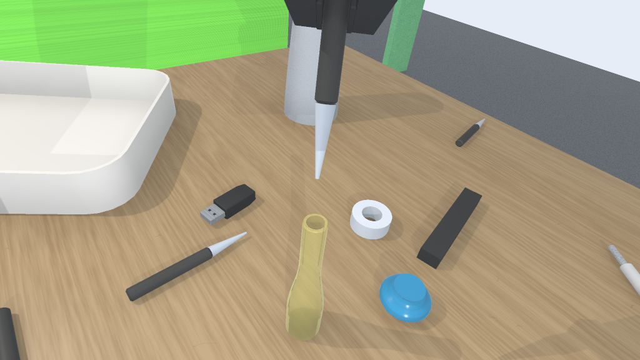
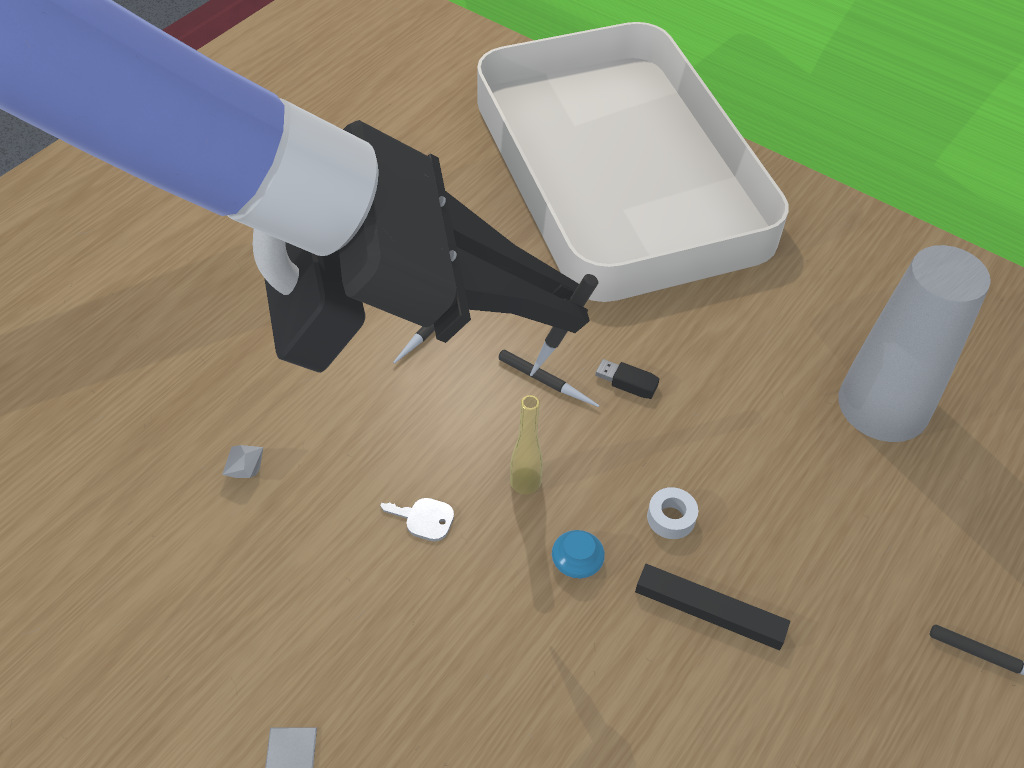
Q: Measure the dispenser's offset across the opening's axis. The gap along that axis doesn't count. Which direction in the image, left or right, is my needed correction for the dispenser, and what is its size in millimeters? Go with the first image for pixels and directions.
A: Right, 1.5 mm
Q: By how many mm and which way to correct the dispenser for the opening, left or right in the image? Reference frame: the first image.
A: 1.5 mm right
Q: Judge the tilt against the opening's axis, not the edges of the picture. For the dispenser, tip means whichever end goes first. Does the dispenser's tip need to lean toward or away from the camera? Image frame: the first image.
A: It needs to lean away from the camera.
